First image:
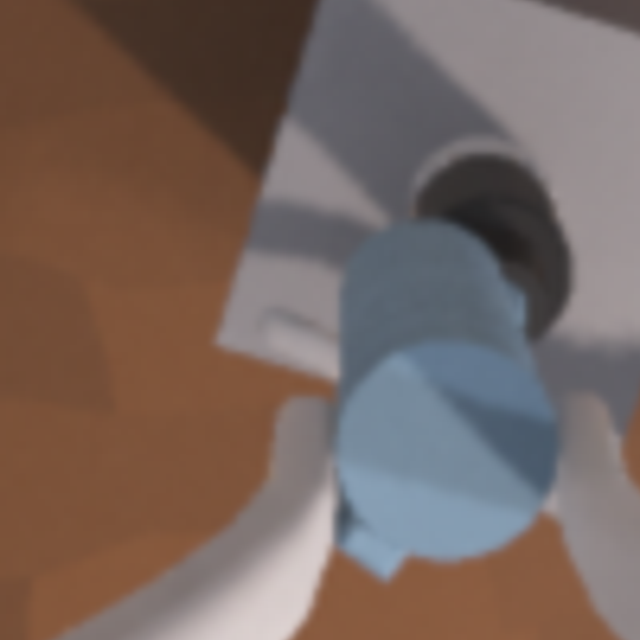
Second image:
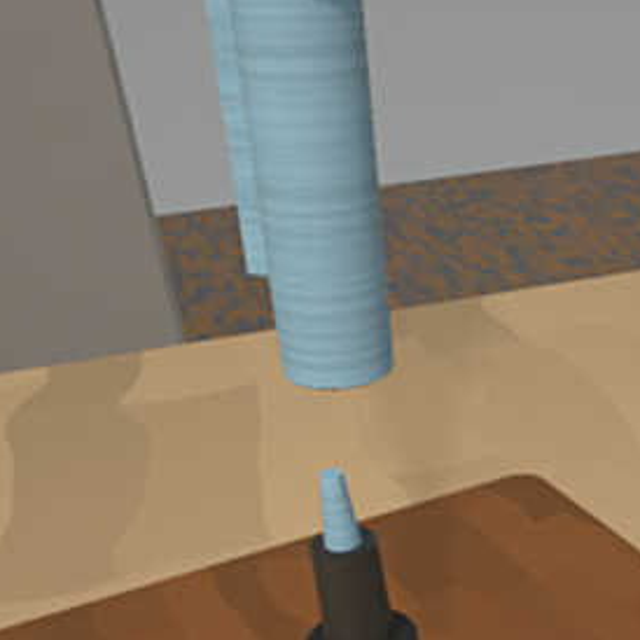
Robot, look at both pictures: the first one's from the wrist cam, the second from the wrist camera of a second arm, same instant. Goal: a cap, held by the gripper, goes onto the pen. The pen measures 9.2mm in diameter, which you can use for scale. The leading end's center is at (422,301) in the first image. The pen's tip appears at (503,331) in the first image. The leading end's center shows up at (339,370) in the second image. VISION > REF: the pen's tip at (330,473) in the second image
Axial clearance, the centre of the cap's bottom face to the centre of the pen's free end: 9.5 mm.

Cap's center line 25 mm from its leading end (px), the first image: (432,358)
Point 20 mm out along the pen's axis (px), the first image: (514,389)
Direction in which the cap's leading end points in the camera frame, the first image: [-0.08, -0.14, 0.99]
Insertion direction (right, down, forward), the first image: [-0.07, -0.19, 0.98]
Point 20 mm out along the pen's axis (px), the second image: (299,305)
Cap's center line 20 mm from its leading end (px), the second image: (318,193)
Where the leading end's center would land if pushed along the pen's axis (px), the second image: (351,443)
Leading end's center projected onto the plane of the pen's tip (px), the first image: (420,277)

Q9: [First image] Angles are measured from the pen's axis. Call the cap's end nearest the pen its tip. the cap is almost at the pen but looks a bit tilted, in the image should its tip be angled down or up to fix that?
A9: its tip should be angled up.

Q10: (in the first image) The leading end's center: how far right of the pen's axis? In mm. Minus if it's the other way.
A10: -6.8

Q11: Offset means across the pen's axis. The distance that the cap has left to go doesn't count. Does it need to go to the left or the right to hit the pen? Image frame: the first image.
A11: right

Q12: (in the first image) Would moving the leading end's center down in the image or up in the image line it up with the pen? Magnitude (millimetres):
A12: 4.7 mm down
